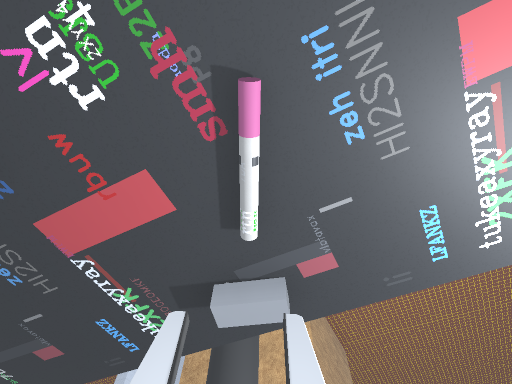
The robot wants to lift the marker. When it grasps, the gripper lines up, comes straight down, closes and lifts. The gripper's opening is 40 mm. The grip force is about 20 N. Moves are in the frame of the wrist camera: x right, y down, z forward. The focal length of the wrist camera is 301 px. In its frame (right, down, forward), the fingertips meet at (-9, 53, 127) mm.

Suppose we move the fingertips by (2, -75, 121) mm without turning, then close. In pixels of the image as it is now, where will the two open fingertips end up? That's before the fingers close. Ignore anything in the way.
(224, 164) and (272, 165)

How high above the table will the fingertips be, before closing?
5 mm

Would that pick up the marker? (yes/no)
yes
